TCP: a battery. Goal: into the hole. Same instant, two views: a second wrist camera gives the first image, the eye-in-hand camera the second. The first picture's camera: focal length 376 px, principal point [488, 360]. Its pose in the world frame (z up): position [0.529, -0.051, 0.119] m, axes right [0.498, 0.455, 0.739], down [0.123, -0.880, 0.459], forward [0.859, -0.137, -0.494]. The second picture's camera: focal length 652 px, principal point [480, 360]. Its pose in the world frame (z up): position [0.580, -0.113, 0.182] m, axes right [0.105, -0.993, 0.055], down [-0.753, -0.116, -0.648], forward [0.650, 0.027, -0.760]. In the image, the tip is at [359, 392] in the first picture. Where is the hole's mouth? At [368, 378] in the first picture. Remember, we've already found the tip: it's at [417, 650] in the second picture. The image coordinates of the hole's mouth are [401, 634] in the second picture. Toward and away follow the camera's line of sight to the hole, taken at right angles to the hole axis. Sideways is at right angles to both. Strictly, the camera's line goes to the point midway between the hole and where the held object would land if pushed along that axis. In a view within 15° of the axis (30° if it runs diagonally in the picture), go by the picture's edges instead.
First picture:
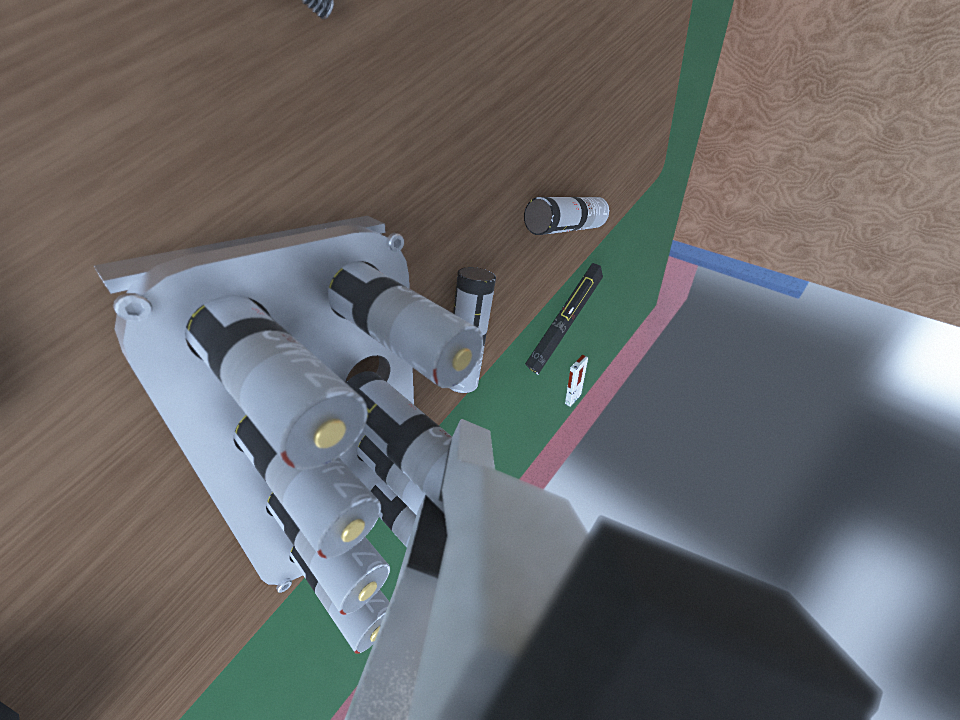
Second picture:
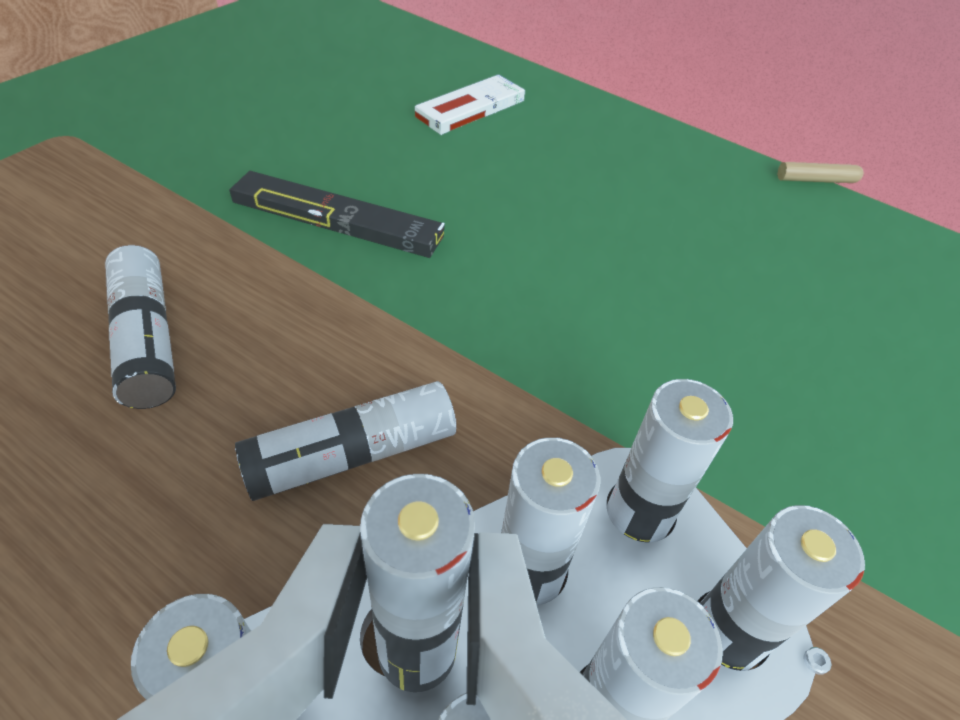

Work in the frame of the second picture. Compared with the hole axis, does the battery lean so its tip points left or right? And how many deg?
left, 1°

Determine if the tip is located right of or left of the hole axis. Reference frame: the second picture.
right

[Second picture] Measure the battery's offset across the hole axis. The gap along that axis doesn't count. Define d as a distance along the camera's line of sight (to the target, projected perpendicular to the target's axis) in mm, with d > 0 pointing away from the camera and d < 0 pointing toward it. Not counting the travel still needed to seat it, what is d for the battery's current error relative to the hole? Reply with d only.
-5.0

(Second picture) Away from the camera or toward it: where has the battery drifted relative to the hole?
Toward it

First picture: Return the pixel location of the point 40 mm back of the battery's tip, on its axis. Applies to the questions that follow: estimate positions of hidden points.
[430, 456]

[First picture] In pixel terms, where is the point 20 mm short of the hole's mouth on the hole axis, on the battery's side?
[401, 405]

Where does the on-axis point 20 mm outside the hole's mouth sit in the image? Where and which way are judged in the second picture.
[398, 604]

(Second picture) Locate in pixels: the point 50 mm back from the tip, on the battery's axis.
[417, 561]

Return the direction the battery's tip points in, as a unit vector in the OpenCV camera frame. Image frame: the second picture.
[-0.07, 0.65, 0.75]

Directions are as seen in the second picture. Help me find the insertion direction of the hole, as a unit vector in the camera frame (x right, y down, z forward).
[-0.06, 0.65, 0.76]

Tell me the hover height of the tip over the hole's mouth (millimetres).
2.8 mm

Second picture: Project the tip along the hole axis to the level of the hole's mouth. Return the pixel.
[417, 654]

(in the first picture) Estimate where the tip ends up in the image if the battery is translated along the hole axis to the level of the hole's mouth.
[355, 388]
